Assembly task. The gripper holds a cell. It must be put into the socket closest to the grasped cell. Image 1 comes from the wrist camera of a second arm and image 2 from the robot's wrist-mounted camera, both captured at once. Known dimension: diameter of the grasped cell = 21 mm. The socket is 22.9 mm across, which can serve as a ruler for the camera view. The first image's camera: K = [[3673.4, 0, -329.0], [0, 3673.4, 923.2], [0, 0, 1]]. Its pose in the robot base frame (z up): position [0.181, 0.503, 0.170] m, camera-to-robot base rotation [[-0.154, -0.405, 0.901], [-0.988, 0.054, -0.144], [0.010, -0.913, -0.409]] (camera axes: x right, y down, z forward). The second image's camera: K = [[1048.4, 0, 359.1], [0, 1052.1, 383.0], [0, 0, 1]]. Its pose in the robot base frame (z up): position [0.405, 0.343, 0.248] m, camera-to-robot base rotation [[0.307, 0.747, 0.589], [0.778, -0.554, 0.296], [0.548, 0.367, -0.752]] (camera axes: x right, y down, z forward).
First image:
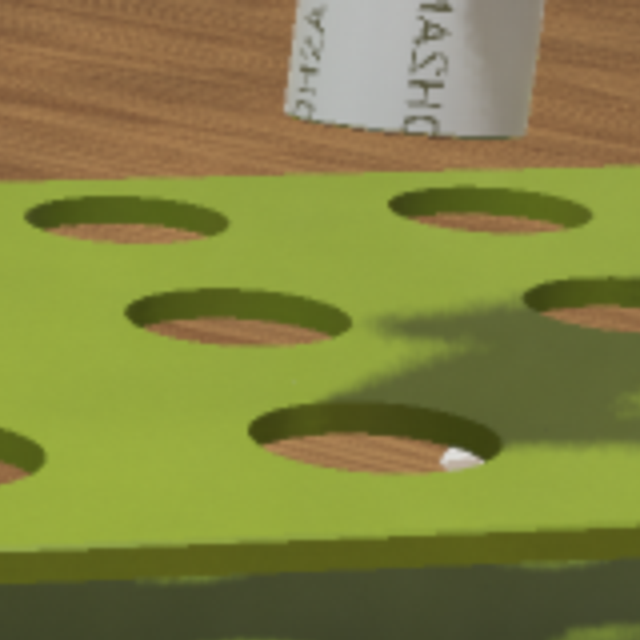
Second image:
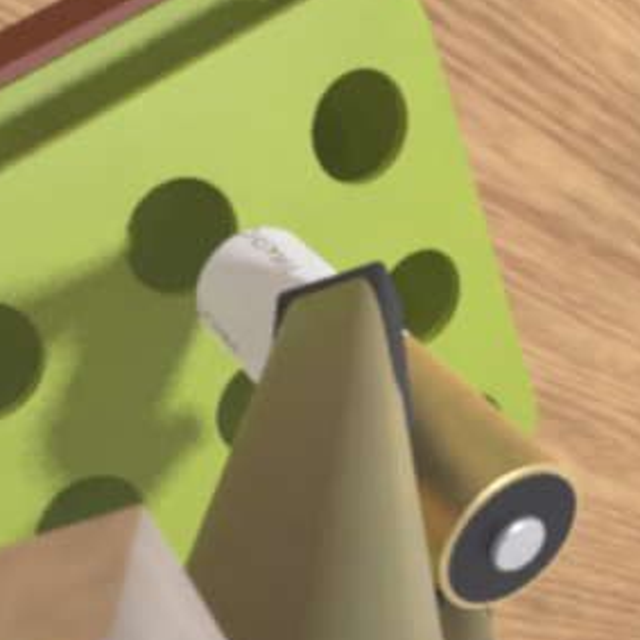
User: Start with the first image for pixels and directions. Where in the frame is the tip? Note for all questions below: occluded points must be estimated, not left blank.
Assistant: [404, 127]
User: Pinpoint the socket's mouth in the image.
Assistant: [374, 436]
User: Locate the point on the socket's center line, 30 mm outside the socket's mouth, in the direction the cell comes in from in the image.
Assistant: [405, 104]
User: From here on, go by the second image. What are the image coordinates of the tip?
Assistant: [254, 285]
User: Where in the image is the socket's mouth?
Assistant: [183, 238]
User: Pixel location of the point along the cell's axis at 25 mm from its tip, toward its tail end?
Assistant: [328, 358]
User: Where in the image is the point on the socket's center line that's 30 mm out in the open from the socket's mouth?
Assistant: [260, 286]
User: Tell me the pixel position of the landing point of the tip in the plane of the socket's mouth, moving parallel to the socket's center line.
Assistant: [183, 240]
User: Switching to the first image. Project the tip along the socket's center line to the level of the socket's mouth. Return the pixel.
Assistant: [375, 435]
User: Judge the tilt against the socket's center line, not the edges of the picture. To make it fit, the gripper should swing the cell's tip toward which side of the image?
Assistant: Right
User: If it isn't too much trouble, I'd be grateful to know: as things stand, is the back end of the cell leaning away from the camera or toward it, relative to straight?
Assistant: Away
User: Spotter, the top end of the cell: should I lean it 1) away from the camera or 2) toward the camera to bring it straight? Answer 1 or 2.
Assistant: 2
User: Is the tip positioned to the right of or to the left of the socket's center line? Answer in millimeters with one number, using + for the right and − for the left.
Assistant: 0.1
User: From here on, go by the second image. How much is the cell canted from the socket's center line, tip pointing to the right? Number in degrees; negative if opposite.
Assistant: 2
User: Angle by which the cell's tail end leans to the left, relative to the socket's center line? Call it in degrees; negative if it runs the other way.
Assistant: 2
